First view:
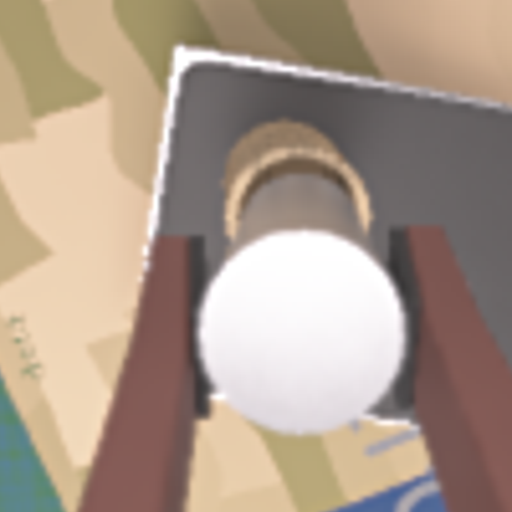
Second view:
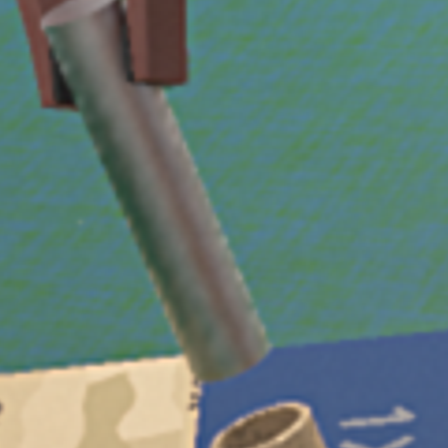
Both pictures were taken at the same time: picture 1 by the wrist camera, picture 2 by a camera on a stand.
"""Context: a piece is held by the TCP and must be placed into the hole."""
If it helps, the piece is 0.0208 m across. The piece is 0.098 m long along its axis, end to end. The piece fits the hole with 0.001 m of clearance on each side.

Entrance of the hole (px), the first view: [298, 217]
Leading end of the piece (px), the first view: [300, 234]
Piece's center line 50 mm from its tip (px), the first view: [301, 273]
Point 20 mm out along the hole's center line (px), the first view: [305, 235]
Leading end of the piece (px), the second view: [231, 359]
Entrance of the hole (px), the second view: [259, 429]
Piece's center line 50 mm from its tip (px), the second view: [155, 181]
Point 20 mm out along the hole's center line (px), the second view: [227, 357]
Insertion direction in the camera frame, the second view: [0.40, 0.92, 0.07]
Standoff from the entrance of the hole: 19.3 mm
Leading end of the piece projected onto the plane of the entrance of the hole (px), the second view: [261, 429]
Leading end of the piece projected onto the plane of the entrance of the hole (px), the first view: [294, 216]

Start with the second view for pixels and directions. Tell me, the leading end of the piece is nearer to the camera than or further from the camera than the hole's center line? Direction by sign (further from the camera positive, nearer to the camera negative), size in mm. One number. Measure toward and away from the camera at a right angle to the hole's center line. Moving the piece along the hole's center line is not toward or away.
-0.7

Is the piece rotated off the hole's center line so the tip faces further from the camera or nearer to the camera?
Further

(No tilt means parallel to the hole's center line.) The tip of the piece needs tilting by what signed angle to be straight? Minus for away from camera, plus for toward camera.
+5°

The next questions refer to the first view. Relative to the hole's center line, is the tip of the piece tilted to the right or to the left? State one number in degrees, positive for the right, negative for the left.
4
